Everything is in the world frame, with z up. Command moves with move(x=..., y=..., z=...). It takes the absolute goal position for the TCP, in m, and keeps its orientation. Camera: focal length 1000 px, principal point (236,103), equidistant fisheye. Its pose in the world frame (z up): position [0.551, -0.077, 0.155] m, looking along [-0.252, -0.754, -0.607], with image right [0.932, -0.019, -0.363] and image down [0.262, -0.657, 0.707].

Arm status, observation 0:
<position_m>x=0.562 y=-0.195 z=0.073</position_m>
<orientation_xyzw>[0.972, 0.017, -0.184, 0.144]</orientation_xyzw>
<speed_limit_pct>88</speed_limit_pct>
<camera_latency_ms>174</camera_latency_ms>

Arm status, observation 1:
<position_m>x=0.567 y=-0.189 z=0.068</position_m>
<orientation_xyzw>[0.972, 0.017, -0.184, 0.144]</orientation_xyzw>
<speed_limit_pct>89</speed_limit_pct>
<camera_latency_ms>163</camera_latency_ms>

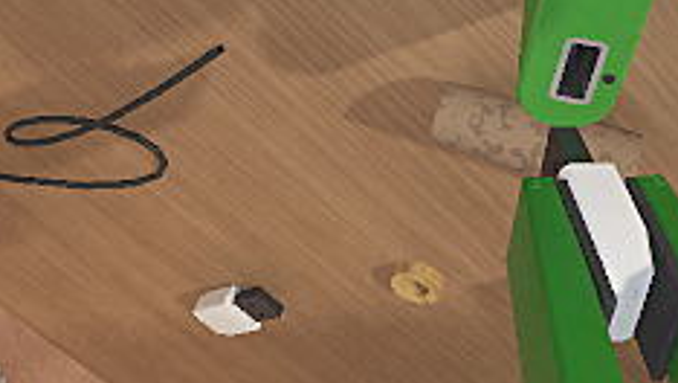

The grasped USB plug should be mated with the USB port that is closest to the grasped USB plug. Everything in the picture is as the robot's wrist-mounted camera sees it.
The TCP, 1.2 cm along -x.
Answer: move(x=0.555, y=-0.189, z=0.068)

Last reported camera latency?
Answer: 163 ms

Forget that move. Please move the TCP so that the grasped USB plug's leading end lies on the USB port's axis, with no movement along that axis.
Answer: move(x=0.569, y=-0.186, z=0.068)
